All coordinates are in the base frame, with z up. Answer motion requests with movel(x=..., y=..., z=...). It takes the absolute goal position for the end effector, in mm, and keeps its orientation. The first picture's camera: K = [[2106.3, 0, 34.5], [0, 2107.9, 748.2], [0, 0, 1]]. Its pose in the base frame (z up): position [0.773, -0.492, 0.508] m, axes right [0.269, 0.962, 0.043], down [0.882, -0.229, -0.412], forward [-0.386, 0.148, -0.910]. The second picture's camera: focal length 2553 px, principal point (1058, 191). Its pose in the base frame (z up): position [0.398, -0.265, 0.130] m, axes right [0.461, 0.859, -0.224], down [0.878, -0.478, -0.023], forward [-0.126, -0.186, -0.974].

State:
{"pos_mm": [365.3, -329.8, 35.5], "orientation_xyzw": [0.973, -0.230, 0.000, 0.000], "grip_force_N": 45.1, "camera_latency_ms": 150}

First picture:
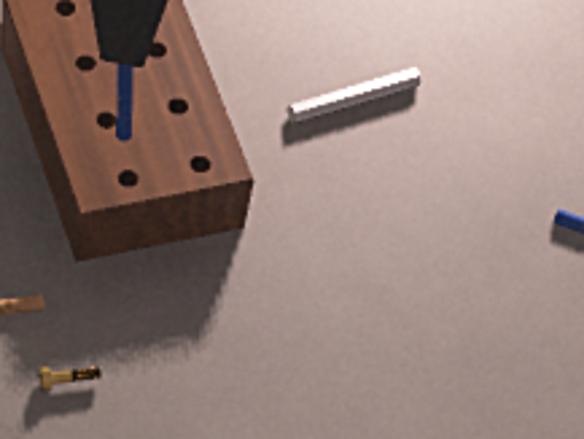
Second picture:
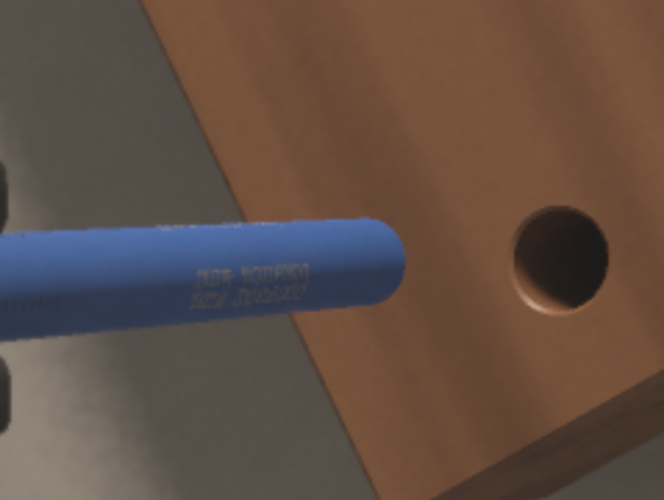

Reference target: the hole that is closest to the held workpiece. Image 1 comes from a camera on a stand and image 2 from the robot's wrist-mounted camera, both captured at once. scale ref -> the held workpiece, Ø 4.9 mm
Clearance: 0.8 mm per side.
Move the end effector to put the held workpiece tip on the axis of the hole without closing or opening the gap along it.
movel(x=366.7, y=-327.2, z=35.5)

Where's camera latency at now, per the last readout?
150 ms
